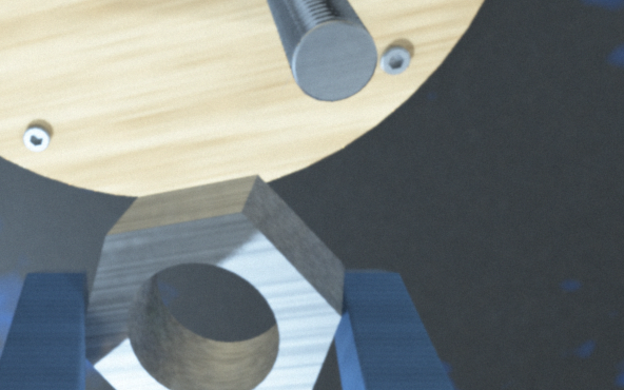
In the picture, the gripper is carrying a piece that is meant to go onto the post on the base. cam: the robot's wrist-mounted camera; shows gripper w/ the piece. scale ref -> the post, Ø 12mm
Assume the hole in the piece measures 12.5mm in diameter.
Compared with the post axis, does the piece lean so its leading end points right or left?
right
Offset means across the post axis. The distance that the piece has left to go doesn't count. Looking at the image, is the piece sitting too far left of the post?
Yes
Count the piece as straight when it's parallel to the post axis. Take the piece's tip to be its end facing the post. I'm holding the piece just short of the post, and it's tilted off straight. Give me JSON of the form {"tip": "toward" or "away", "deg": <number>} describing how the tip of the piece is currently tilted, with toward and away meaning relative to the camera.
{"tip": "away", "deg": 14.4}
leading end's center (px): (222, 282)
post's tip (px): (335, 63)
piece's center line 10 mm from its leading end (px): (201, 333)
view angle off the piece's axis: 26.4°
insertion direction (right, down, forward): [0.04, -0.52, 0.85]
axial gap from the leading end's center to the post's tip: 44.5 mm
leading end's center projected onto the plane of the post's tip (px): (206, 95)
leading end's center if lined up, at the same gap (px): (423, 240)
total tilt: 16.8°
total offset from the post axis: 18.1 mm
